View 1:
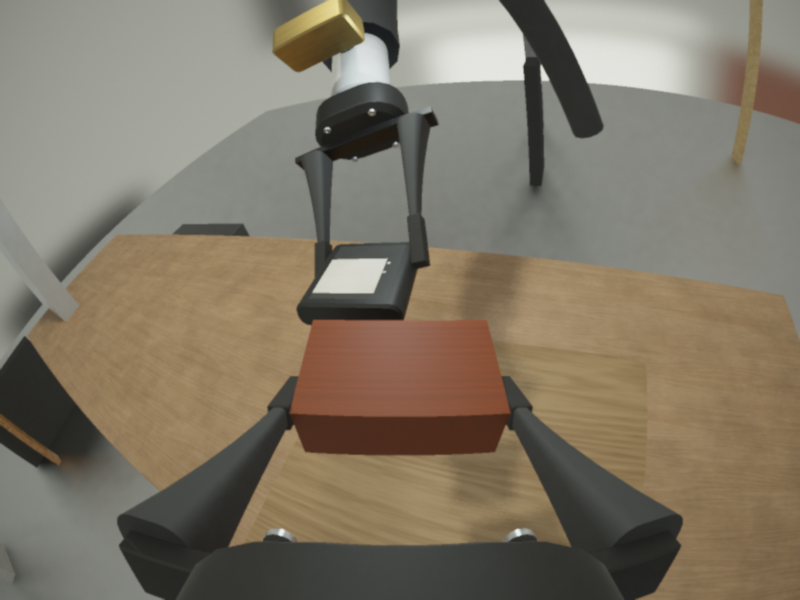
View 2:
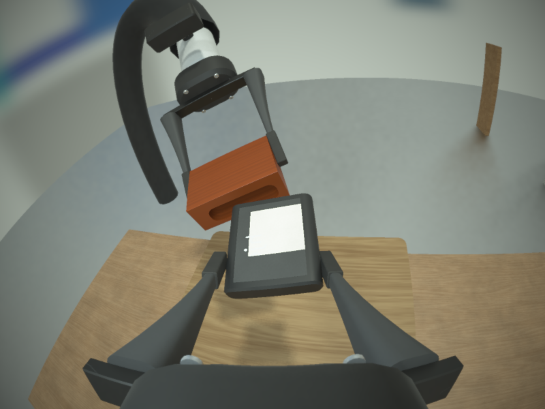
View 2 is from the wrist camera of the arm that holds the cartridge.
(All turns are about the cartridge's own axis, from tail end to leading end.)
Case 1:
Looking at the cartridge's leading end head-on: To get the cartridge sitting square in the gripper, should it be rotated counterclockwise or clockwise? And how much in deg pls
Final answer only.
14.0 degrees counterclockwise
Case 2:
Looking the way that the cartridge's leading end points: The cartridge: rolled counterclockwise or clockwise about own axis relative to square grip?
Counterclockwise
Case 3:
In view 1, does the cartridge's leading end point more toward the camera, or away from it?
Toward
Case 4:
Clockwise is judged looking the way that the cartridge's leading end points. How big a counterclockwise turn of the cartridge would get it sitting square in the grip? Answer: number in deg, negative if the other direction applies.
-14.0
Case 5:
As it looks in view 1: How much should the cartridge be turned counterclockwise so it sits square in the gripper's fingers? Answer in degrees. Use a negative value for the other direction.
14.0
